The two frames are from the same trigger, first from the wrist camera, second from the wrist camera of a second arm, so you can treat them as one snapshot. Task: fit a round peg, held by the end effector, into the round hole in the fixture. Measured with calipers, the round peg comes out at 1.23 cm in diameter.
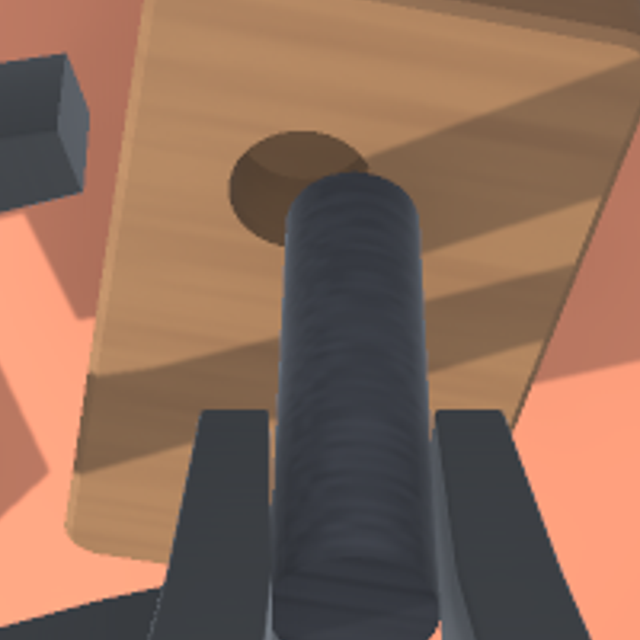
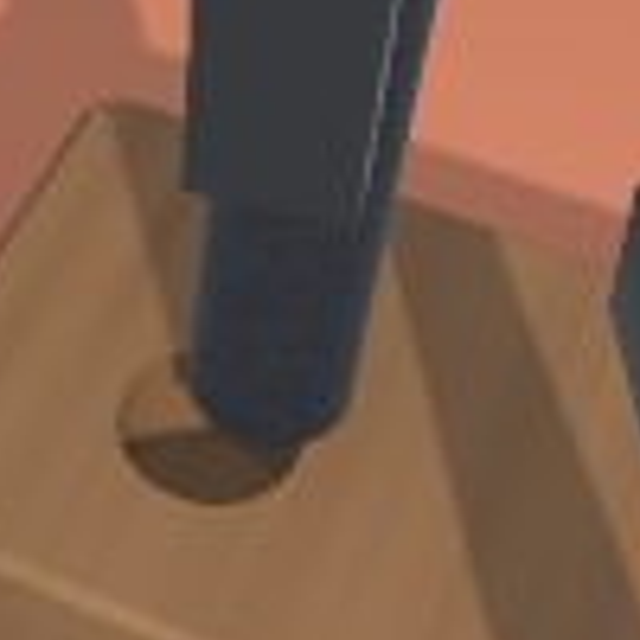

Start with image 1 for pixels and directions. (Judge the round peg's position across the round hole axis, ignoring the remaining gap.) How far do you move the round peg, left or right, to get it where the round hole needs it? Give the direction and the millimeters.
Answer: 4.7 mm left
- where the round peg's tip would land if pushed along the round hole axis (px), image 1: x=352, y=221

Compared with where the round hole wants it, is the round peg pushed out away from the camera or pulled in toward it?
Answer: Pushed out

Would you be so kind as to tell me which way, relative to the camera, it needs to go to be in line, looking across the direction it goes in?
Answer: Toward the camera
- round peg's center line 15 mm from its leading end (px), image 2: x=291, y=242

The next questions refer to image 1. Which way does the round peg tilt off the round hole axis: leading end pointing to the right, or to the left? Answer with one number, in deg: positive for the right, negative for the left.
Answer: 0
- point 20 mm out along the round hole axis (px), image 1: x=296, y=337
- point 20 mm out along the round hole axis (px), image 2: x=234, y=243
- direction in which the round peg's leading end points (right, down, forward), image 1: [0.05, -0.66, 0.75]
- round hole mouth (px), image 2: x=210, y=424
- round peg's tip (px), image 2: x=269, y=376
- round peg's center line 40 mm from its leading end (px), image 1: x=353, y=560
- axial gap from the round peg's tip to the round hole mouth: 0.7 mm
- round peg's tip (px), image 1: x=352, y=226
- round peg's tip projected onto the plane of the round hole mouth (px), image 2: x=268, y=382
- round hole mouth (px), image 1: x=301, y=191

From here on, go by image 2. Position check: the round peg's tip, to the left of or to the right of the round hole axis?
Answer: right

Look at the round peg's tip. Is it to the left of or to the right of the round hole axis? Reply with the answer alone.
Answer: right
